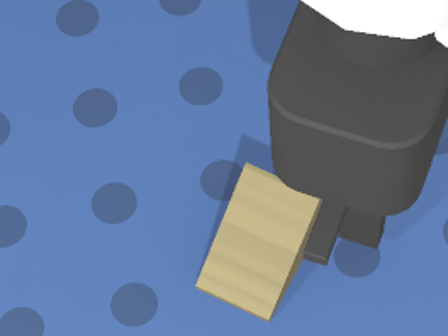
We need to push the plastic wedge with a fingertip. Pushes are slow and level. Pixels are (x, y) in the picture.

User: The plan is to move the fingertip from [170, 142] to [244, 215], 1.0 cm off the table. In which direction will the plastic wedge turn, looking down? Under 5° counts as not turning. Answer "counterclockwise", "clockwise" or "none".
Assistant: none
